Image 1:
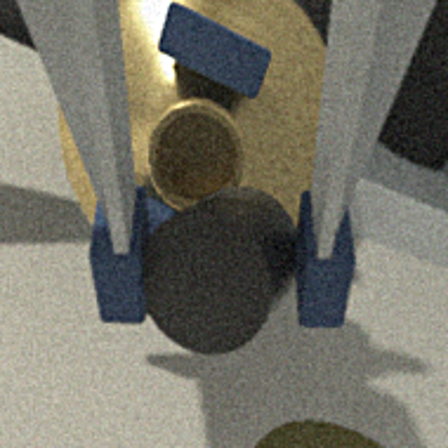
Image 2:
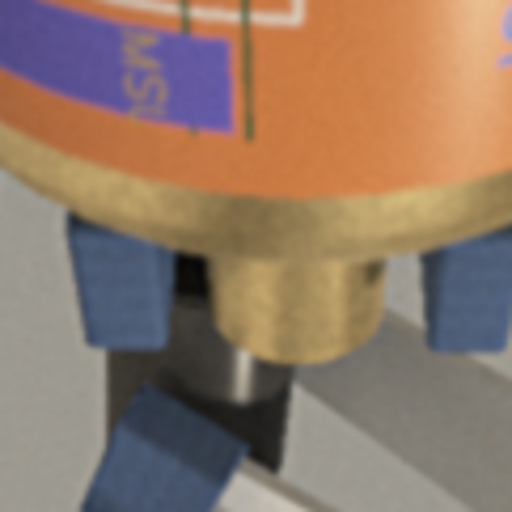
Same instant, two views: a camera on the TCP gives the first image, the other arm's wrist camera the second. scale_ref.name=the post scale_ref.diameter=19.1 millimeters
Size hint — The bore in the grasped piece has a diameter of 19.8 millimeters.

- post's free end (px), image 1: x=196, y=160
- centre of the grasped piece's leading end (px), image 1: x=242, y=252
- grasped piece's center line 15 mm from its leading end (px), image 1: x=221, y=271
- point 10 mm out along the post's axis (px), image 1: x=194, y=168
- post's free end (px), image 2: x=297, y=305
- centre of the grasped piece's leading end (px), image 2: x=207, y=262
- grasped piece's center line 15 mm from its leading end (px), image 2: x=200, y=377
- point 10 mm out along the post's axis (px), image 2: x=296, y=375
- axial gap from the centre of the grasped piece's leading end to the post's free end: 5.6 mm
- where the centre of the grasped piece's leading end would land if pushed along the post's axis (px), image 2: x=204, y=221
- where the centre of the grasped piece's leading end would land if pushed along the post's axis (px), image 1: x=242, y=245
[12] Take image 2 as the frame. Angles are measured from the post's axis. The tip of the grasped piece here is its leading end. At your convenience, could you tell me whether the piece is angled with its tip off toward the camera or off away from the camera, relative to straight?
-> Away
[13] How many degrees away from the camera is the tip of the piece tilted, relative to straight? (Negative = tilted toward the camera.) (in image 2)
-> 15°
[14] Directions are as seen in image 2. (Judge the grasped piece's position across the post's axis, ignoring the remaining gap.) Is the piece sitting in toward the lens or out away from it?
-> out
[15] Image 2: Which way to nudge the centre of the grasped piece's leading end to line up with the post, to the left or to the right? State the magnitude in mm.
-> 10.1 mm right
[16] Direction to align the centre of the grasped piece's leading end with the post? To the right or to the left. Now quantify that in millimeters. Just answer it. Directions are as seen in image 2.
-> 10.1 mm right
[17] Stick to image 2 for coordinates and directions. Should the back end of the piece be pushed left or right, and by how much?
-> Right, 7°
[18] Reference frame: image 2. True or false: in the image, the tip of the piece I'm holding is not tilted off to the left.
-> True
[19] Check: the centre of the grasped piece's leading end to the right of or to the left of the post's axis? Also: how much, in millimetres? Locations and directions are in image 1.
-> 8.8 mm right
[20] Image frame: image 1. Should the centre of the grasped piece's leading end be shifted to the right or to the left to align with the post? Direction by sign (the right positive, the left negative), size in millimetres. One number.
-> -8.8
